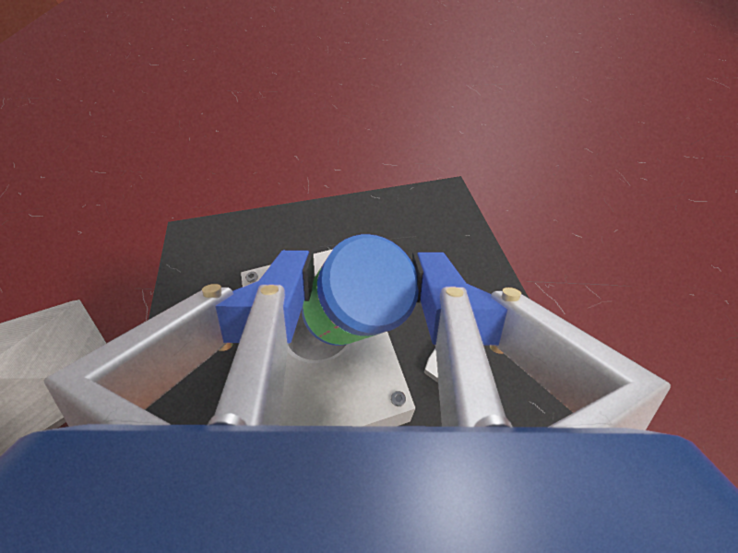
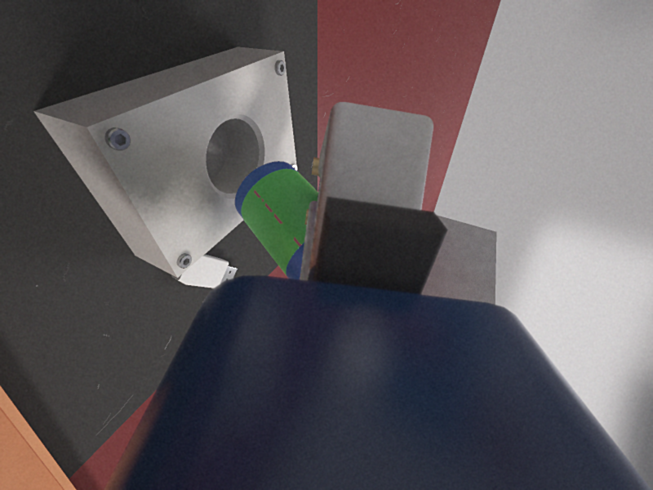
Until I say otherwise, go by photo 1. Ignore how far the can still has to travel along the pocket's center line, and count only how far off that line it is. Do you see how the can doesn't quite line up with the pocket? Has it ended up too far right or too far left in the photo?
It's ended up too far right.
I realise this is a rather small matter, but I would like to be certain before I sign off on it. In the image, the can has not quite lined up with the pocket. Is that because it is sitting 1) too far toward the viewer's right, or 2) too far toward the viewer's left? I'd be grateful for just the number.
1
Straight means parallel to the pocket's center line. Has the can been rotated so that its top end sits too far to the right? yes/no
yes
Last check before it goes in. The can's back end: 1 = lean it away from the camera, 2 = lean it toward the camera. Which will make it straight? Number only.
1
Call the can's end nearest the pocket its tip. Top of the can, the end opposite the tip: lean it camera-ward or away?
Away
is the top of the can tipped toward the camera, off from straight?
yes
